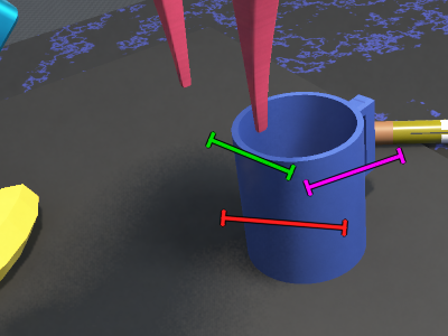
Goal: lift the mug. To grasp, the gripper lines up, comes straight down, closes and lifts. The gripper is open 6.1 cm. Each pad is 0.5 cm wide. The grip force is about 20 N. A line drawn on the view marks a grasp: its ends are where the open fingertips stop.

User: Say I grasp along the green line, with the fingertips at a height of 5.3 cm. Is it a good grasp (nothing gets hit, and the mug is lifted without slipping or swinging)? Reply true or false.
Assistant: true
